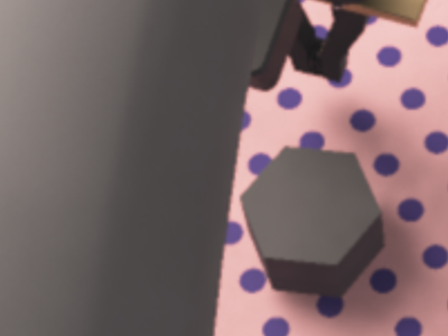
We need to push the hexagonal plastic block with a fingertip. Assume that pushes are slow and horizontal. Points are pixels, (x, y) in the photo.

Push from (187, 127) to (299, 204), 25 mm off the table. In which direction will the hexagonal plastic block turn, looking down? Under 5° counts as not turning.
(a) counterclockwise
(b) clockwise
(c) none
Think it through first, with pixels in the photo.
In the photo, it goes mostly right.
The center of mass is at (313, 221). Projected to the push's height, it's at (311, 213).
The push's line passes through the center of mass.
Pushing right, through the center of mass, slides it with almost no turn.
Answer: c
